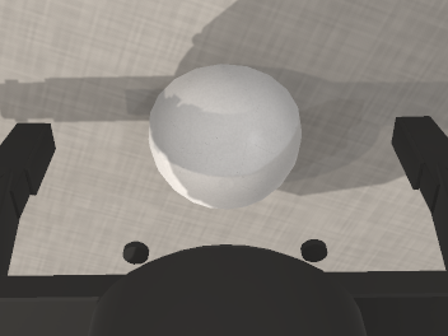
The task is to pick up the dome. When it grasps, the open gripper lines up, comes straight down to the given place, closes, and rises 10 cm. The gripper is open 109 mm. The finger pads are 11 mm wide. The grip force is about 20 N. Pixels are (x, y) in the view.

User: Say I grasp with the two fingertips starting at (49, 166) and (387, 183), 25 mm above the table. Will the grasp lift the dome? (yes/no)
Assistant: no
